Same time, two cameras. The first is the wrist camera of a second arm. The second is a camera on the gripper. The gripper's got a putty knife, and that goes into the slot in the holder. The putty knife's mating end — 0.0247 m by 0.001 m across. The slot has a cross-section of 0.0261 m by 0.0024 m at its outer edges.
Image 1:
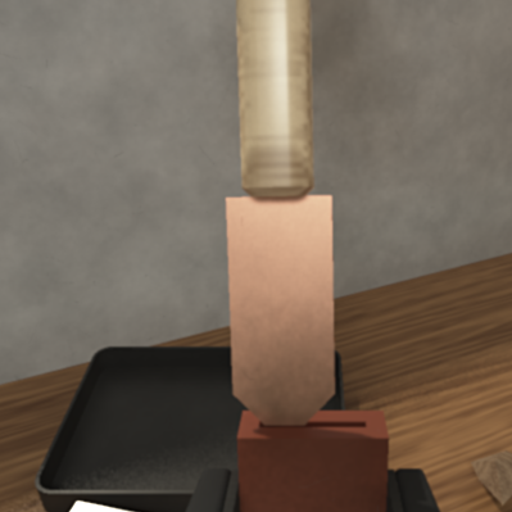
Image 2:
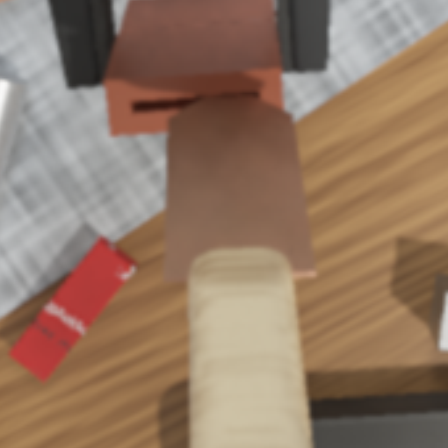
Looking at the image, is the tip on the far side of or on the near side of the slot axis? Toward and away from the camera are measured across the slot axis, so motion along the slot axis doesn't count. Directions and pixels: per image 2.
near side
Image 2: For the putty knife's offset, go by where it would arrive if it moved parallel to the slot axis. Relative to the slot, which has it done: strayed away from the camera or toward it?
toward
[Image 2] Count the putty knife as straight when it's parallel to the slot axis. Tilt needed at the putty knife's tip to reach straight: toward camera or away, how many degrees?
Away, 11°
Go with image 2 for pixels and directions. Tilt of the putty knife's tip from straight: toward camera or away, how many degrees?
Toward, 11°
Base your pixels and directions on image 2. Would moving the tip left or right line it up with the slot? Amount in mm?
left, 6.8 mm
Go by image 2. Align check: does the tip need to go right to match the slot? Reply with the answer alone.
no
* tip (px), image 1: [284, 425]
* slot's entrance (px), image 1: [313, 424]
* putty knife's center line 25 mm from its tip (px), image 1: [282, 324]
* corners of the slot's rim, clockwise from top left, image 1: [260, 421], [365, 421], [366, 426], [259, 426]
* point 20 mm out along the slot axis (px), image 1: [313, 350]
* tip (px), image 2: [228, 96]
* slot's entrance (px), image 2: [195, 103]
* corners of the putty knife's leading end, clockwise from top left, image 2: [205, 96], [252, 94], [252, 97], [205, 98]
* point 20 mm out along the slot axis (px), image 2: [192, 140]
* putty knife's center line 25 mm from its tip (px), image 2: [233, 168]
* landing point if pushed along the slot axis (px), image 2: [228, 96]
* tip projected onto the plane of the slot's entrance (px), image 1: [284, 426]
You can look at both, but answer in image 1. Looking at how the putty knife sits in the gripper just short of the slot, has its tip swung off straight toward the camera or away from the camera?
Its tip has swung 12° toward the camera.
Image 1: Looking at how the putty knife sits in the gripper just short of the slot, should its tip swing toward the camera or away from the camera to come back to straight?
Its tip should swing 12° away from the camera.
